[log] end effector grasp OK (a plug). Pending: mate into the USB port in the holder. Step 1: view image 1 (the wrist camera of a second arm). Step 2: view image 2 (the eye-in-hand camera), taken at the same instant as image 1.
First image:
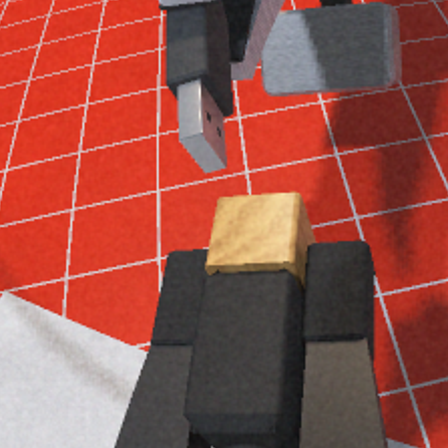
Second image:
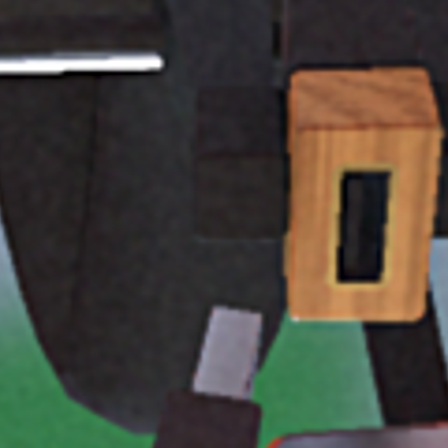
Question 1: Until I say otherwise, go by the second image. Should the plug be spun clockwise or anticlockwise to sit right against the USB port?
anticlockwise
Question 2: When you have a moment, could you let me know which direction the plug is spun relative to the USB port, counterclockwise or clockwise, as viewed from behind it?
Clockwise
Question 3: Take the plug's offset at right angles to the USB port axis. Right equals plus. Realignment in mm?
13.1 mm
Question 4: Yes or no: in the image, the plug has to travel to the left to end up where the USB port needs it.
No
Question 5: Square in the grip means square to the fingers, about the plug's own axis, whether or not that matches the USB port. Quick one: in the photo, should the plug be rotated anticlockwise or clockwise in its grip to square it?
It should be rotated anticlockwise in its grip.
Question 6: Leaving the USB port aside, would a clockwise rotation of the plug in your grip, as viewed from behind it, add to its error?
Yes
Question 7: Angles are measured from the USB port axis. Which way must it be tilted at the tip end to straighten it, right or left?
left
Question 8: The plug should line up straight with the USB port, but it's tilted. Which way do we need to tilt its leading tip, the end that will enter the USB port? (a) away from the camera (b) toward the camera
a
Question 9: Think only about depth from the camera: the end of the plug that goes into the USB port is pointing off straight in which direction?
Toward the camera
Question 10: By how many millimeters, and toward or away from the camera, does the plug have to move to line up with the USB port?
5.1 mm toward the camera.
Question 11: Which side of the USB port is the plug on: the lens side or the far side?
the far side
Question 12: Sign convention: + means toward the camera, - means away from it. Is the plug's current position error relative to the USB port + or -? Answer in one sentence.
The error is -.
